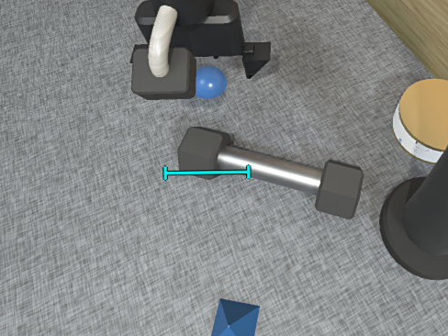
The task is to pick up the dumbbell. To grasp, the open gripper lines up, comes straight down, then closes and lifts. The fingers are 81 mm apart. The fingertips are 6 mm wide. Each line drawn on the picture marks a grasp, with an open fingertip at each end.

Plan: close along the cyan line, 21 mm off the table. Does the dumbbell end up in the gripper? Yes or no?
No
